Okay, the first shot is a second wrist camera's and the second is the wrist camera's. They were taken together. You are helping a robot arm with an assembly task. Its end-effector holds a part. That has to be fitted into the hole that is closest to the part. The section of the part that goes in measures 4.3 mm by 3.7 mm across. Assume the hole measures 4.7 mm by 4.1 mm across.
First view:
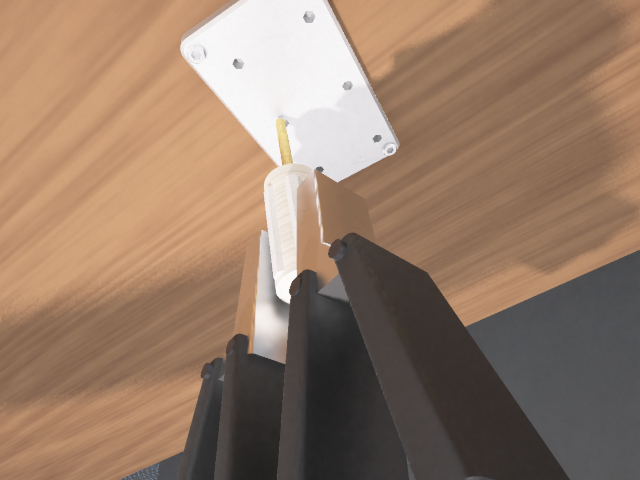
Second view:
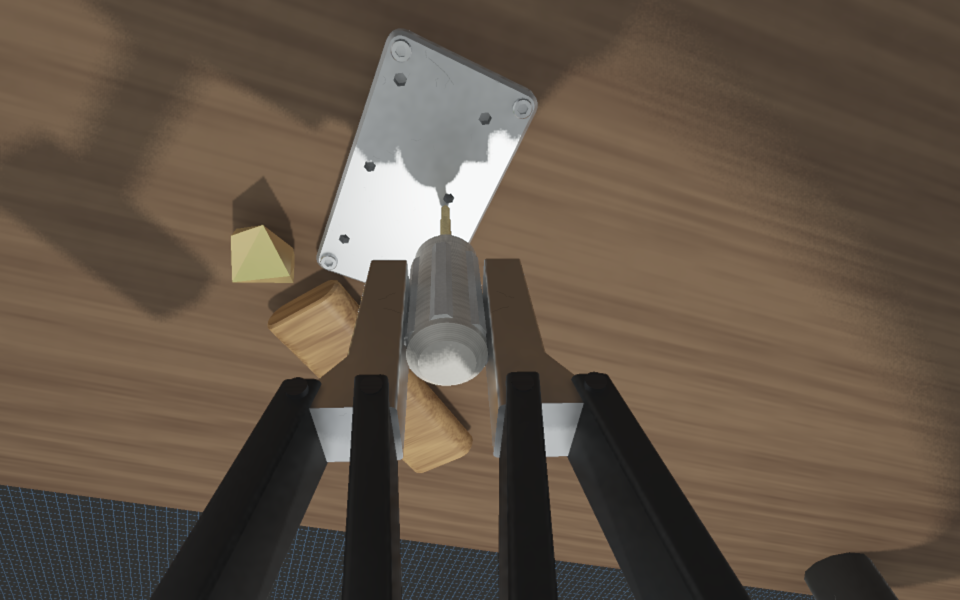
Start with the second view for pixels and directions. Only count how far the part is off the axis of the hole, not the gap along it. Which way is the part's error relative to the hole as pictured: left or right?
Left

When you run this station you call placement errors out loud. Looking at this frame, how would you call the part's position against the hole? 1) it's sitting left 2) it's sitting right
1

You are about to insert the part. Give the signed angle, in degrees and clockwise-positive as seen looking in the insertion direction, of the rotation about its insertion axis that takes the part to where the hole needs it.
+24°

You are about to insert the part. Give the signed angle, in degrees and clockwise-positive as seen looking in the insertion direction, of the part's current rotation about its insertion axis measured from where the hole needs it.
-24°

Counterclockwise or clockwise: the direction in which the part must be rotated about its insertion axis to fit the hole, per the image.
clockwise

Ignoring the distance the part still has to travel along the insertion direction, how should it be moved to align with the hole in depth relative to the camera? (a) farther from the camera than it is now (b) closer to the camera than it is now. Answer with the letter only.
b
